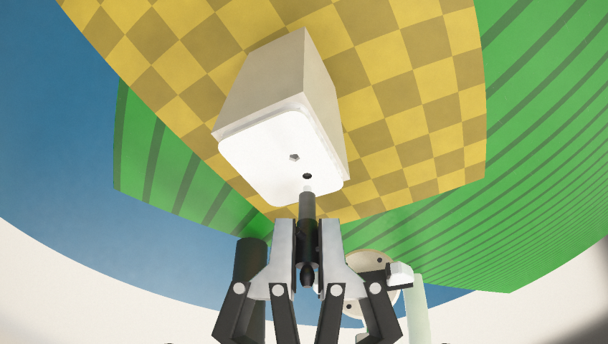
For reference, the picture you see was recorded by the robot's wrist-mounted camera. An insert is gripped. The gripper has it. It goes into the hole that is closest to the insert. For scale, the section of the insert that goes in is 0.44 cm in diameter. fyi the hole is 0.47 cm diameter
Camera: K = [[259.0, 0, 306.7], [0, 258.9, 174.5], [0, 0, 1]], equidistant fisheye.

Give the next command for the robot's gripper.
It's lined up and straight, so guide it straight in.
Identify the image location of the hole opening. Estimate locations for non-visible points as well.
[307, 176]
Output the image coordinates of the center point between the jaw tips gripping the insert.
[307, 226]
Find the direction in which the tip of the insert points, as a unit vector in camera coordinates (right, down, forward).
[0.00, -0.74, 0.67]
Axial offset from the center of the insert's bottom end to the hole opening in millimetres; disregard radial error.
8 mm
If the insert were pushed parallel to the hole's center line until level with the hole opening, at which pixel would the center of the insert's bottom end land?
[307, 176]
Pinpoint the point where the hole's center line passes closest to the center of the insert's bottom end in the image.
[307, 187]
